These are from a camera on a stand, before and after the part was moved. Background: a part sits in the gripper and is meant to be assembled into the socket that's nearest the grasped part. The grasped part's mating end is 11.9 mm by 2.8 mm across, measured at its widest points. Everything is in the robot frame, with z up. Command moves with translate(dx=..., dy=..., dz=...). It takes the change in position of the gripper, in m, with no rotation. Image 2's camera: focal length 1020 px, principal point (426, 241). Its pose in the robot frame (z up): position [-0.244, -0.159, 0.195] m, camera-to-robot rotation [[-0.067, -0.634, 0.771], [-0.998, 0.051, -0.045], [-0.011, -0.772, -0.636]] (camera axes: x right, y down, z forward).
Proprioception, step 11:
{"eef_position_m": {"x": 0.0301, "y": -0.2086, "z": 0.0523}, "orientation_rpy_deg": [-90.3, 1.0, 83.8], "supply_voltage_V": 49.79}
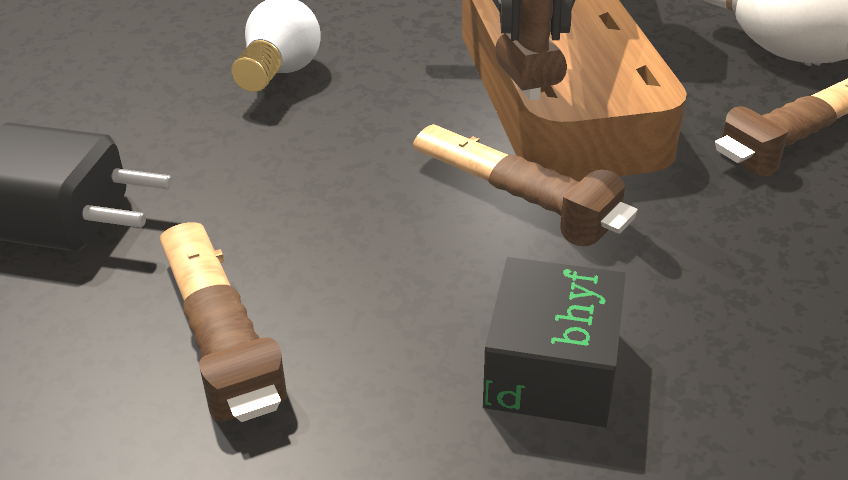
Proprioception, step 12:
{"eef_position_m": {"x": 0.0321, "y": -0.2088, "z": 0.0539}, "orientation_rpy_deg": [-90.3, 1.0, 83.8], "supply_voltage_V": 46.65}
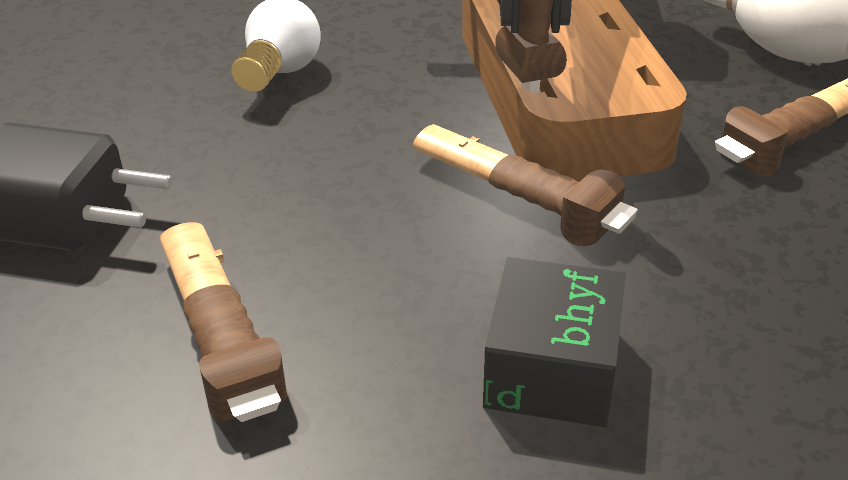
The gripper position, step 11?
{"x": 0.0301, "y": -0.2086, "z": 0.0523}

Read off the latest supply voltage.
46.65 V

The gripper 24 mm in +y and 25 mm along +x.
translate(dx=0.0250, dy=0.0240, dz=0.0000)

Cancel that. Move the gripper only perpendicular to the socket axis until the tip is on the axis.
translate(dx=0.0009, dy=-0.0062, dz=0.0000)
